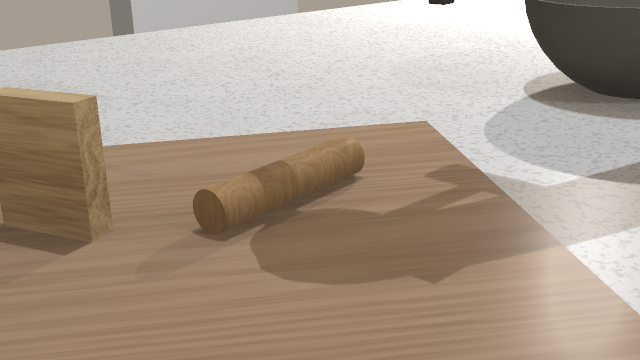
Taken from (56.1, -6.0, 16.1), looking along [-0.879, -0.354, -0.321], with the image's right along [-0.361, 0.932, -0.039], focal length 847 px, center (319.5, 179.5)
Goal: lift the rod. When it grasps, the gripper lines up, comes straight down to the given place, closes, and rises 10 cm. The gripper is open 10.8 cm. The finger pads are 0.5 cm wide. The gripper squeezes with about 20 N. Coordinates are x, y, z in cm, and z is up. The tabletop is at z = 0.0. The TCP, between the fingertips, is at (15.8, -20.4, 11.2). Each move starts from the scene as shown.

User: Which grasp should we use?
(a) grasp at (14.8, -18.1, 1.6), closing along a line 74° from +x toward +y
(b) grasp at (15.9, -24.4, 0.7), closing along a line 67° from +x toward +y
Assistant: (b)

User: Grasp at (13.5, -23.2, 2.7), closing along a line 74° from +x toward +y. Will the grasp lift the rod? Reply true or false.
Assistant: false

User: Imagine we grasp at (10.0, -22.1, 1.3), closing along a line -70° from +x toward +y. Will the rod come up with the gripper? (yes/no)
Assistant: no

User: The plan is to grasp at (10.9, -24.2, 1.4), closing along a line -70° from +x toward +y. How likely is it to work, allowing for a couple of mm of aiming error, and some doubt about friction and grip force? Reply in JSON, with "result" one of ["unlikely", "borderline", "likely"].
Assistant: {"result": "unlikely"}

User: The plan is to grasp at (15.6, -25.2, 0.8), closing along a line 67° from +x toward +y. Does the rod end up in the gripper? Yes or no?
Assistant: Yes

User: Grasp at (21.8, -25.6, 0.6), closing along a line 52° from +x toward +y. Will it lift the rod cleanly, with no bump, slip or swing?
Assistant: No.

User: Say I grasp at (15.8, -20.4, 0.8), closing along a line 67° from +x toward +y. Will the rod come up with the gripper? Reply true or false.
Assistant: true

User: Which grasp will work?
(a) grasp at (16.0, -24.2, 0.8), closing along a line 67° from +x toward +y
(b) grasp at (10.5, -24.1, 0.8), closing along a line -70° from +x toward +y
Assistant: (a)
